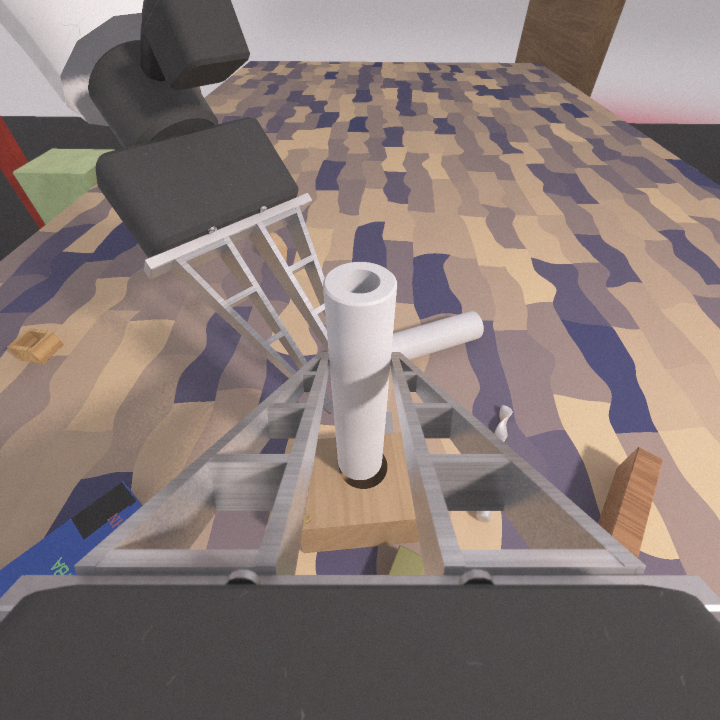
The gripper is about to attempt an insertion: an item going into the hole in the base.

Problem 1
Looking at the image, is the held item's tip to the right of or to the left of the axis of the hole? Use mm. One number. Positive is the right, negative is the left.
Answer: -2.1

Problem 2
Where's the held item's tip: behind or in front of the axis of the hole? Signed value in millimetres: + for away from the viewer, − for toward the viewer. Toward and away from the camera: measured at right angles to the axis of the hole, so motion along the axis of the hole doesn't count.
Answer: 2.7

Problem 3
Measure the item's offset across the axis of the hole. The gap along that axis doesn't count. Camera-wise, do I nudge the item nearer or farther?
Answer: nearer
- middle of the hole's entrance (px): (363, 465)
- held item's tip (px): (359, 459)
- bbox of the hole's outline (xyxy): [339, 444, 387, 489]
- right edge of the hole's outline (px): (387, 465)
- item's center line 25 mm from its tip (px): (359, 437)
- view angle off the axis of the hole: 28°
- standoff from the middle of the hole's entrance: 3.0 mm
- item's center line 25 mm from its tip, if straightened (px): (359, 437)
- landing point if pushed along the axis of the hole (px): (359, 461)
